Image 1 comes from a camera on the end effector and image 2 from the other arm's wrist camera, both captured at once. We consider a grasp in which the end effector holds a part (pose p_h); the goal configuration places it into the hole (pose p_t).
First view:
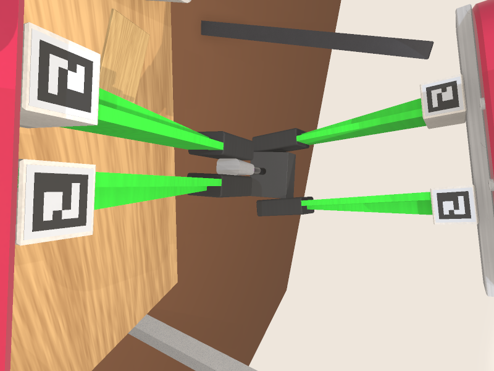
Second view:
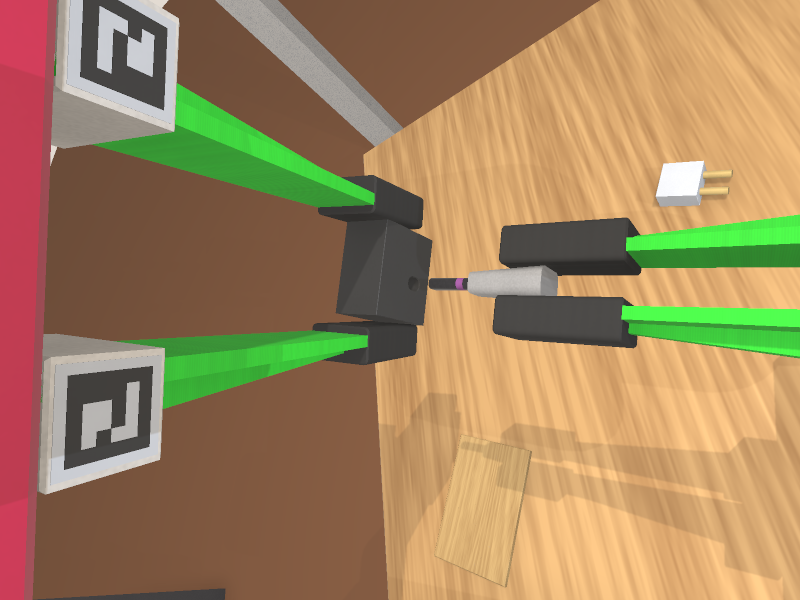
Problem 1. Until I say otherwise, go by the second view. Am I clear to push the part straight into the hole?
Yes. It's lined up and straight, so guide it straight in.
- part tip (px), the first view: (256, 170)
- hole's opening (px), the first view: (261, 171)
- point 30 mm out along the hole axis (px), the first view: (240, 168)
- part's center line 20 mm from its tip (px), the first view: (242, 168)
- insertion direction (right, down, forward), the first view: [0.43, 0.01, 0.90]
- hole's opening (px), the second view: (414, 284)
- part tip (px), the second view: (432, 284)
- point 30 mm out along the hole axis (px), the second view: (500, 284)
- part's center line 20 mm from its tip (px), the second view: (491, 284)
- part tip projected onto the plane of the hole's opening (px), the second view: (414, 284)
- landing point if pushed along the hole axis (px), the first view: (261, 171)
